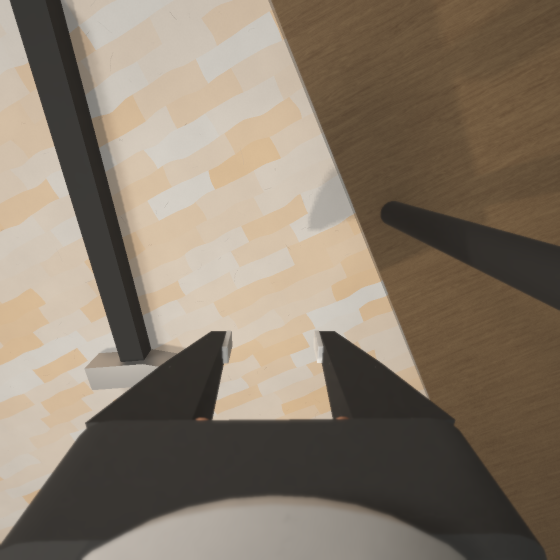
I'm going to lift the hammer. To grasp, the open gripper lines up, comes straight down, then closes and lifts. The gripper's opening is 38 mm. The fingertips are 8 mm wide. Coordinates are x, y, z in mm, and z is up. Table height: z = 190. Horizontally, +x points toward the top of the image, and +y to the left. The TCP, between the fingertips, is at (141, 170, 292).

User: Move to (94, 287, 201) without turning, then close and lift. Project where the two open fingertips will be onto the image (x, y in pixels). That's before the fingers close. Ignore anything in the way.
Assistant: (102, 330) and (150, 330)

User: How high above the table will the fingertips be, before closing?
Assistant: 11 mm

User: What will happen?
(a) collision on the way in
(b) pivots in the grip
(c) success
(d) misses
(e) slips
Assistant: c
